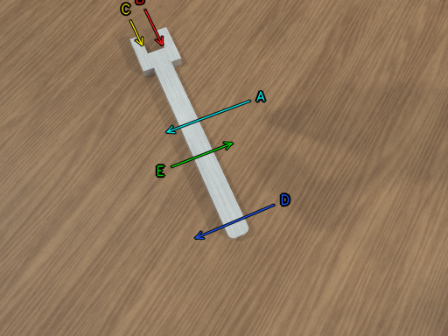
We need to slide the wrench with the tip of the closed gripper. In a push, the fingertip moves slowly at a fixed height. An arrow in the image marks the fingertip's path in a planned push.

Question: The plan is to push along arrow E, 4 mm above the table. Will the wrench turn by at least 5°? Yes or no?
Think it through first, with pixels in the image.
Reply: The push goes from (171, 166) to (231, 143).
In the image, it goes mostly right.
The center of mass is at (184, 115).
The push's line passes below the center of mass.
Pushing right, below the center of mass, turns it counterclockwise.
Answer: Yes
